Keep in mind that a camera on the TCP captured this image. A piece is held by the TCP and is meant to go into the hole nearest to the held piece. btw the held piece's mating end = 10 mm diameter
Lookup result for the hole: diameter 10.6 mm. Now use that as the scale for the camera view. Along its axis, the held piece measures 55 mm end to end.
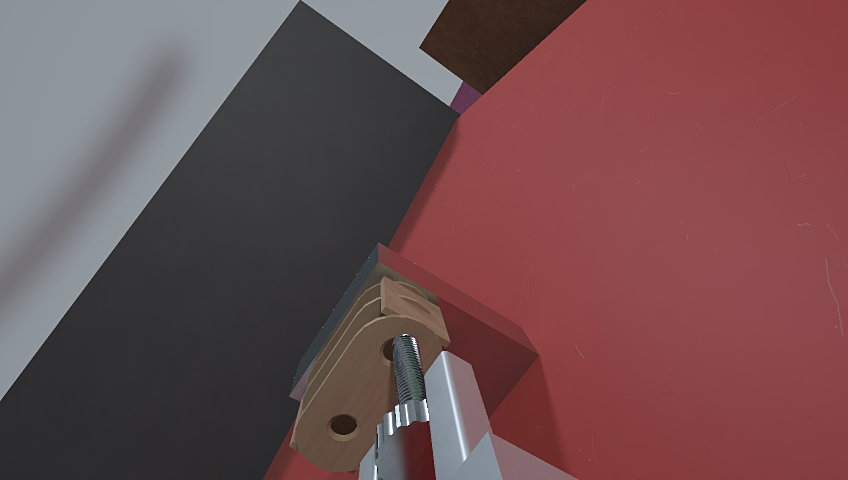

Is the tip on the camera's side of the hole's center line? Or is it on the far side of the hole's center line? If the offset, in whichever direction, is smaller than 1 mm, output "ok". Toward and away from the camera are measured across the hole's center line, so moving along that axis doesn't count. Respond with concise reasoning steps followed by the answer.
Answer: Tip at (405, 344), hole at (396, 352)
Gap along the axis ≈ 3.2 mm
Pushed straight in, it lands at (404, 340)
Its miss has a component of 11.3 px towards the camera
Scale that way ≈ 2.29 px/mm
Offset = 11.3 / 2.29 = 4.9 mm
Answer: Camera's side
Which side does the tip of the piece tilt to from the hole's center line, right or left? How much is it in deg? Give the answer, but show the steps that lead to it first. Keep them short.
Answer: Tip at (405, 344)
50 mm back along its center line: (419, 443)
If it were straight, that would be at (416, 443)
The difference has a component of 2.9 px right
At about 3.77 px/mm, that's 2.9 / 3.77 = 0.8 mm
Its tail end leans asin(0.8 / 50) = 1° that way, so its tip points left
Answer: Left, 1 degree
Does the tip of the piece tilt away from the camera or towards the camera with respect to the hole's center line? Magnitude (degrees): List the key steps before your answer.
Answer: Tip at (405, 344)
50 mm back along its center line: (419, 443)
If it were straight, that would be at (416, 443)
The difference has a component of 0.4 px away from the camera
At about 3.06 px/mm, that's 0.4 / 3.06 = 0.1 mm
Its tail end leans asin(0.1 / 50) = 0° that way
Answer: 0 degrees
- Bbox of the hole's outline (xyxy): [382, 340, 410, 364]
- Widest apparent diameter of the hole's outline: 27 px
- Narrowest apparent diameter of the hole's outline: 24 px
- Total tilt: 1 degree
